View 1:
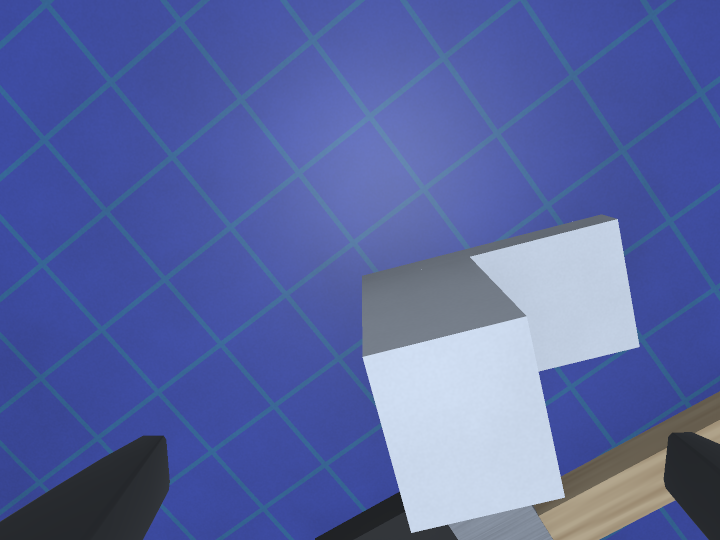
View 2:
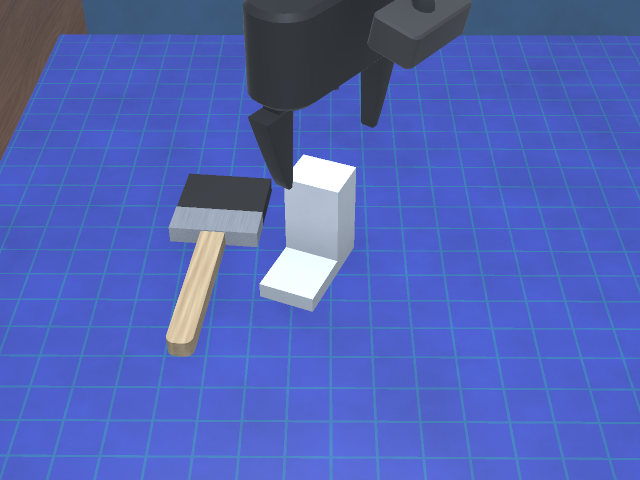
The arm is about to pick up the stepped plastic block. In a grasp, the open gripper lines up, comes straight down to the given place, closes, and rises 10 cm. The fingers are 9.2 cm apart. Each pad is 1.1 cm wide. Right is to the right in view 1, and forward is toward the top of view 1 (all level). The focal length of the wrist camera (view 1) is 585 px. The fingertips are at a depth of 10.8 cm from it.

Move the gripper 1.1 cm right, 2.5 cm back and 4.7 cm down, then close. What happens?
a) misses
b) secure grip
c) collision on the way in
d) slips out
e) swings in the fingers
d
